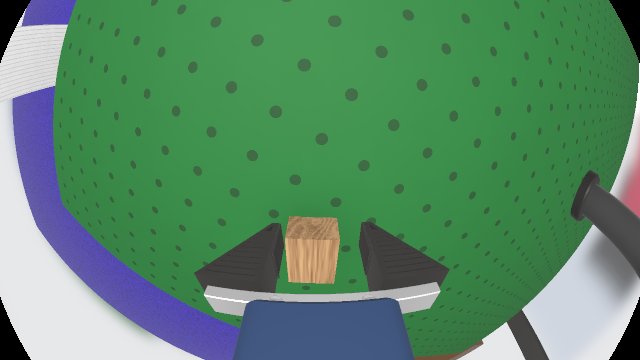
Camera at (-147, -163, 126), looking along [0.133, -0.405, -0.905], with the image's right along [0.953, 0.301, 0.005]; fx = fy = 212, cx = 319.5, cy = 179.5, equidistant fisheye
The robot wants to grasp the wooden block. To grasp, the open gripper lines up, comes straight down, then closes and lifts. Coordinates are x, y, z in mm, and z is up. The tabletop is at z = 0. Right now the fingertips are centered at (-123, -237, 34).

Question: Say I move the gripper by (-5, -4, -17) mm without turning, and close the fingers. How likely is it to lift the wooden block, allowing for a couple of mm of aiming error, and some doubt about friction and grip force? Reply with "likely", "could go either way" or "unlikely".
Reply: could go either way
